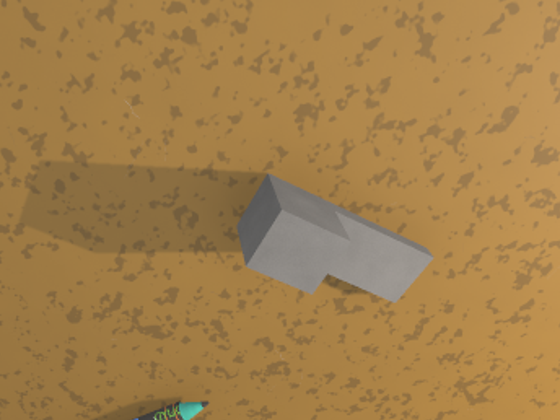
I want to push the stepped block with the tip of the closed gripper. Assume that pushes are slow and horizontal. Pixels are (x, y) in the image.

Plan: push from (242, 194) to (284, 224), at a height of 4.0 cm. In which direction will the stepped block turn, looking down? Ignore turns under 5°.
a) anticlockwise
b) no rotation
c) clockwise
b
